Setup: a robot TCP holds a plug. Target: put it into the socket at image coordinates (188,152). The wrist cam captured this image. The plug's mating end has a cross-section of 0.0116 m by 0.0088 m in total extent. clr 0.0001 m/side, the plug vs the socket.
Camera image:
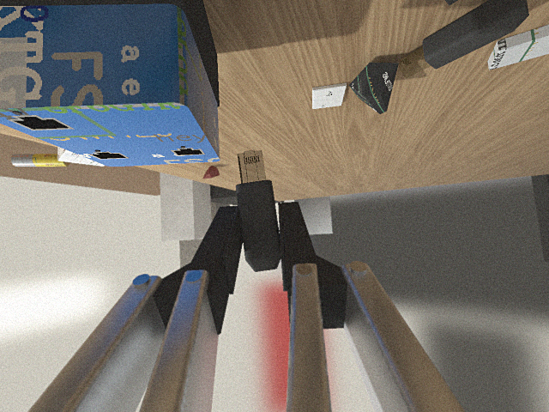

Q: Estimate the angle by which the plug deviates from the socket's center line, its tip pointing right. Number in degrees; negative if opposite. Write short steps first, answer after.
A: Tip at [250, 153]
50 mm back along its center line: [264, 257]
If it were straight, that would be at [256, 258]
The difference has a component of 8.4 px right
At about 2.13 px/mm, that's 8.4 / 2.13 = 3.9 mm
Its back end leans asin(3.9 / 50) = 4° that way, so its tip points left
Answer: -4
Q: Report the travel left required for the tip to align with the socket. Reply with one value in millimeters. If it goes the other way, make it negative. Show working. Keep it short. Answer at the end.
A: Tip at [250, 153], socket at [188, 152]
Gap along the axis ≈ 1.7 mm
Pushed straight in, it lands at [250, 150]
Its miss has a component of 61.5 px right
Scale that way ≈ 2.14 px/mm
Offset = 61.5 / 2.14 = 28.7 mm
Answer: +28.7
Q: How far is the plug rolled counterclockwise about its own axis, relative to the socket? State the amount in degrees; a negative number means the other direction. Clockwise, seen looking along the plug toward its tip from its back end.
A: +5
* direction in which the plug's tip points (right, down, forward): [-0.14, -0.99, 0.08]
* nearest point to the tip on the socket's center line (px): [188, 156]
